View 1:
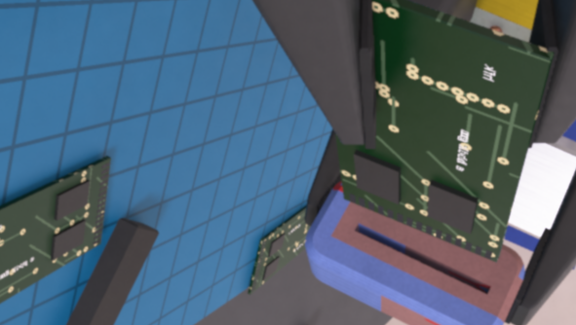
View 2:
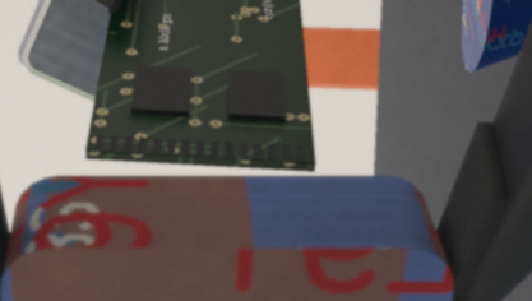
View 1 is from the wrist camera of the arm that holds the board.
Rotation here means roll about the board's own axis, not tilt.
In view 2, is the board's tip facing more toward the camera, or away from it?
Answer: toward
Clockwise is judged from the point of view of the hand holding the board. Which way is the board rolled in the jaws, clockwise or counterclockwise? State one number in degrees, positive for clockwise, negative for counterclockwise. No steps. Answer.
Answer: 24.8
